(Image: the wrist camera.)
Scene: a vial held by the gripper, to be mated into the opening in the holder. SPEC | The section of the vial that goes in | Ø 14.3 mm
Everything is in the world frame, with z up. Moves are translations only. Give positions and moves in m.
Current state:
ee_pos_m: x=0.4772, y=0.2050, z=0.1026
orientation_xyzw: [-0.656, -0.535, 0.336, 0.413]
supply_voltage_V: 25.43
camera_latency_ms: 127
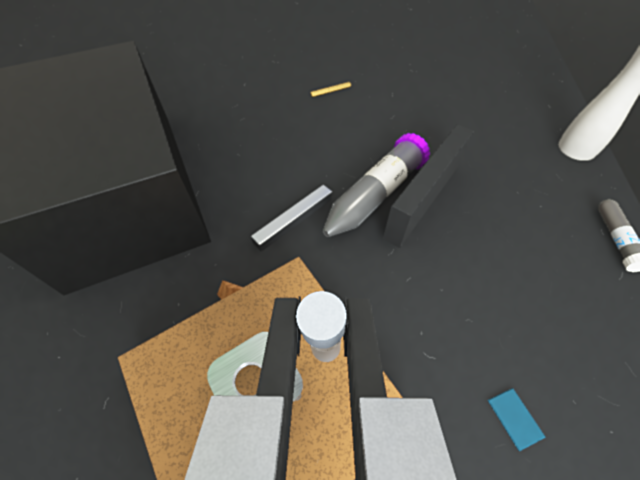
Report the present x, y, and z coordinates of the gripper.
x=0.4772, y=0.2050, z=0.1026
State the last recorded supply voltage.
25.43 V
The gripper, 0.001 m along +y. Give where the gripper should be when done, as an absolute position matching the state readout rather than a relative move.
x=0.4772, y=0.2060, z=0.1026
